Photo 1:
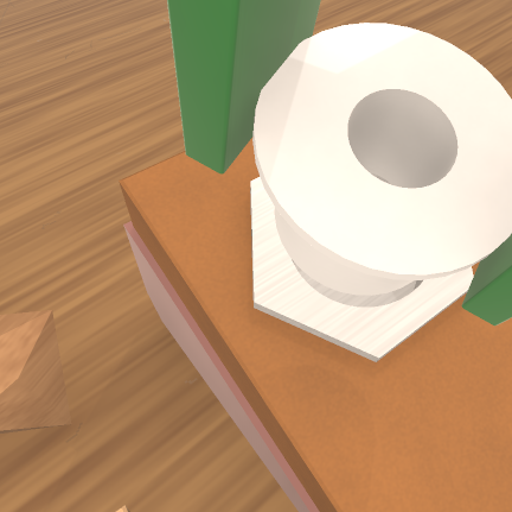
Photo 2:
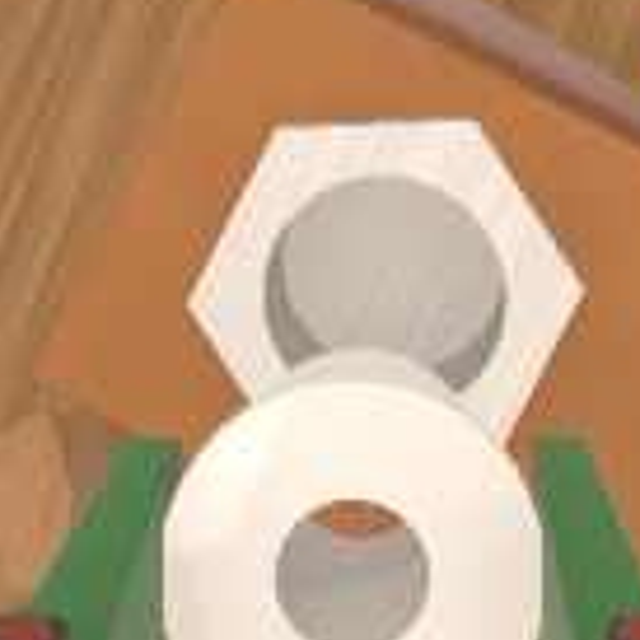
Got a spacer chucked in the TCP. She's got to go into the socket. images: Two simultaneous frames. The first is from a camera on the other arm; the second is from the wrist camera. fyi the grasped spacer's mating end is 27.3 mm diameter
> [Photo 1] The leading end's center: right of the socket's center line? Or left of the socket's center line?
Left
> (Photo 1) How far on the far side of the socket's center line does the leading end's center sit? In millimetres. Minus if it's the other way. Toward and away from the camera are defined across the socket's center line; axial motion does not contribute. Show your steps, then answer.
Photo 1: leading end at [362, 212], socket at [364, 233]
Photo 2: leading end at [359, 472], socket at [384, 297]
Let g be the gap along the axis, d the offset away from photo 1's camera, and s the offset to the right in photo 1
s ≈ -1.7 mm
In photo 1 it looks 3.0 mm out along the axis: 0.44 g + 0.9 d + 0.01 s = 3.0
In photo 2 it looks 18.5 mm out along the axis: 0.29 g - 0.89 d - 0.35 s = 18.5
Solving: g = 28.8 mm, d = -10.7 mm
=> -10.7
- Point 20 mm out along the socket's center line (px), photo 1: [383, 188]
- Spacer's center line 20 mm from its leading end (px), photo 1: [396, 151]
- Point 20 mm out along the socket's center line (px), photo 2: [370, 348]
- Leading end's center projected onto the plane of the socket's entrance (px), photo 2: [380, 380]
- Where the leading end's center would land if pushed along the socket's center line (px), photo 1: [338, 275]
